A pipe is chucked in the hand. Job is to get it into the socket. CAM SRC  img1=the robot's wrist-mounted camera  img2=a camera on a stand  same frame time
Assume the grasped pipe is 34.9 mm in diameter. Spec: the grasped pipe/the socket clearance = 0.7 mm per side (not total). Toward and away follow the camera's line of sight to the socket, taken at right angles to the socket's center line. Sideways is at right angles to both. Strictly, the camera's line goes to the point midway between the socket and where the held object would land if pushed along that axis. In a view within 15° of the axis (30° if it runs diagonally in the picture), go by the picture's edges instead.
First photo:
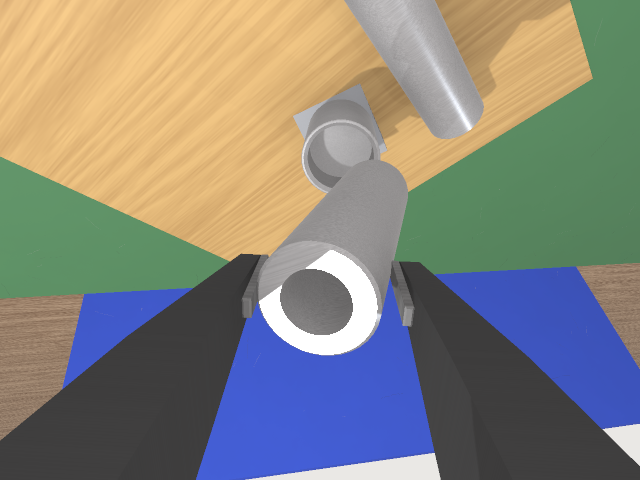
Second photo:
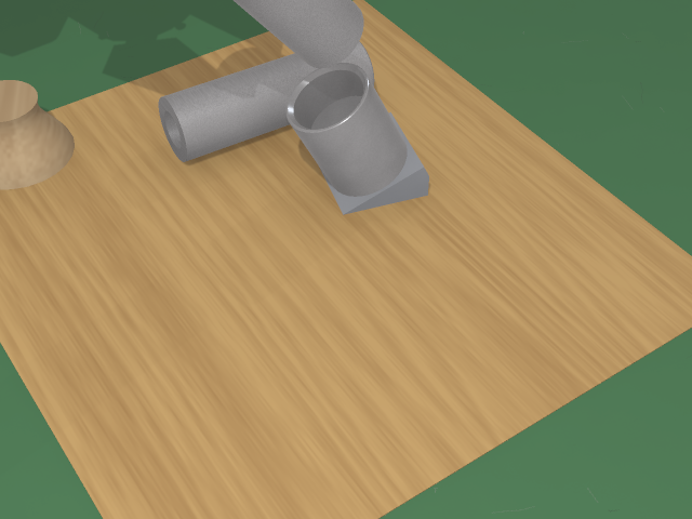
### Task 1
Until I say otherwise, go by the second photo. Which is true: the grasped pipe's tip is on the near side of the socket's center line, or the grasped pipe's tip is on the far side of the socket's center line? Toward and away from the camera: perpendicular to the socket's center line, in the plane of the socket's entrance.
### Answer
far side
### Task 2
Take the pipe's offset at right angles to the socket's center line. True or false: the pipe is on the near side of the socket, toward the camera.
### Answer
False
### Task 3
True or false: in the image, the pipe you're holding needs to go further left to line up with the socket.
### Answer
True
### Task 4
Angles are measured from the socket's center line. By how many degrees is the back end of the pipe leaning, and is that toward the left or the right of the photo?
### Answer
13°, toward the left.
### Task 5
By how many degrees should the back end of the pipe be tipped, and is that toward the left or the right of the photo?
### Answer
13°, toward the right.
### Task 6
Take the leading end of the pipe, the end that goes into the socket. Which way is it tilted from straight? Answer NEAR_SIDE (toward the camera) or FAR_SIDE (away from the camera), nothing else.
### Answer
FAR_SIDE
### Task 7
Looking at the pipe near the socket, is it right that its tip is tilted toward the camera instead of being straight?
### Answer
No
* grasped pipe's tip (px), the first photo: [373, 193]
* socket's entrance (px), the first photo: [340, 159]
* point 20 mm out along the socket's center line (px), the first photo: [340, 173]
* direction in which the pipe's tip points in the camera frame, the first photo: [0.25, -0.36, 0.90]
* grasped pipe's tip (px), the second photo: [331, 34]
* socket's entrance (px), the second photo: [326, 96]
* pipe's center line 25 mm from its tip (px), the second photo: [301, 6]
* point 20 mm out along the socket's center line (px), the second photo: [308, 67]
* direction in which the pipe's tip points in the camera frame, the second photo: [0.53, 0.33, 0.78]
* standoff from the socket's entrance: 21 mm
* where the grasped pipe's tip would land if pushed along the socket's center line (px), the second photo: [349, 65]
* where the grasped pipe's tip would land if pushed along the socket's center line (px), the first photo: [370, 178]
